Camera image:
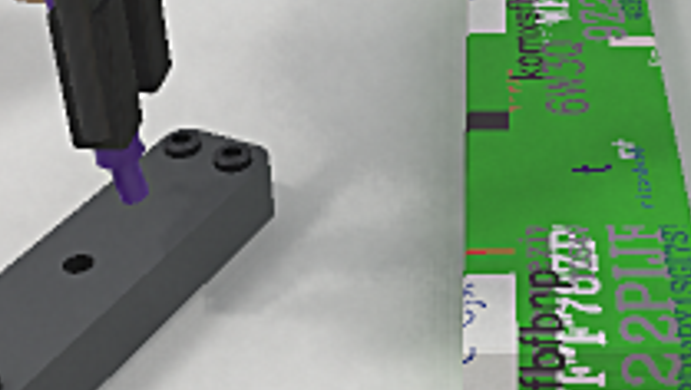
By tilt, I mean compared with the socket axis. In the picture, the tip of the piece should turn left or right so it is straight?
left
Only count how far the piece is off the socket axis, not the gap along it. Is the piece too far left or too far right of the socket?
right
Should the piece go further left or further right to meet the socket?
left
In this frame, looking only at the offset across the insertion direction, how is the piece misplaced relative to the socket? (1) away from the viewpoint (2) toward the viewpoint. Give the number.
2
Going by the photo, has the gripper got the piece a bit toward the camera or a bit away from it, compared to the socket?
A bit toward the camera, 3.5 mm.
